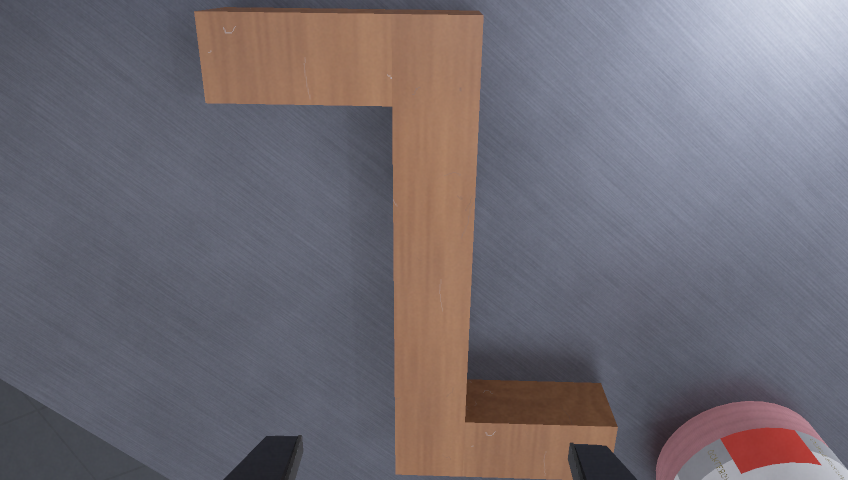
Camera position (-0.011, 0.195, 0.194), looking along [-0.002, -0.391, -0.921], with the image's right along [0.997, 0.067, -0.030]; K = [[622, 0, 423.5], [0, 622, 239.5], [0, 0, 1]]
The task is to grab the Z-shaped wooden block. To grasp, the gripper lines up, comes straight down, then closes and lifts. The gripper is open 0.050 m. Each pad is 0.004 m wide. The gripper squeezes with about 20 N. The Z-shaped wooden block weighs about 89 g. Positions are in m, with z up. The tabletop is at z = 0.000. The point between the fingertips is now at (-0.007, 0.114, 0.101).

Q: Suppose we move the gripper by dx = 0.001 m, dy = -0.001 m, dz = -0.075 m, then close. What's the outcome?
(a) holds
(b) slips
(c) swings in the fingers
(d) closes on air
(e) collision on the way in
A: d

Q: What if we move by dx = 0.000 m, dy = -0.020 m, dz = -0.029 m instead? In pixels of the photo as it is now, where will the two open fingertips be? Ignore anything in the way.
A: (329, 425) and (534, 431)

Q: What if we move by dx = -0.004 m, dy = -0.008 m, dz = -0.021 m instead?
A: (303, 404) and (525, 410)
